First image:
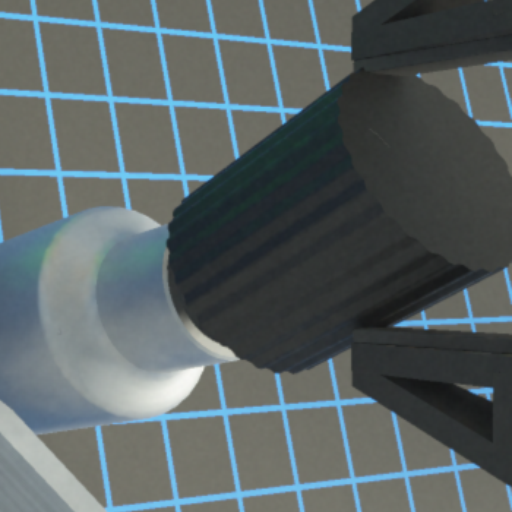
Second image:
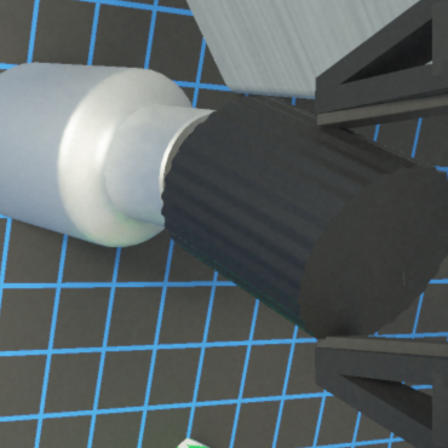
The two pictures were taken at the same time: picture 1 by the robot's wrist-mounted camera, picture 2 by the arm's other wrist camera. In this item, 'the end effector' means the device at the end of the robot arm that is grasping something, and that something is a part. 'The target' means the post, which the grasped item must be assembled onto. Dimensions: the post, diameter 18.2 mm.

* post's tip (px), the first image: (223, 284)
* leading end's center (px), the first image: (251, 278)
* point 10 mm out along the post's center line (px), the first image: (289, 267)
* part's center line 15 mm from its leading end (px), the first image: (350, 216)
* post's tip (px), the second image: (210, 173)
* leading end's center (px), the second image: (232, 176)
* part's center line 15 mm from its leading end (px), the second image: (312, 221)
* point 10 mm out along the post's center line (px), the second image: (264, 183)
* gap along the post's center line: 4.3 mm
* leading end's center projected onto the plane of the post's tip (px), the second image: (210, 172)
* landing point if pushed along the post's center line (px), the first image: (223, 285)
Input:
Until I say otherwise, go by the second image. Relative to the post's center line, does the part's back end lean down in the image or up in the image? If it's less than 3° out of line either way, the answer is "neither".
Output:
down
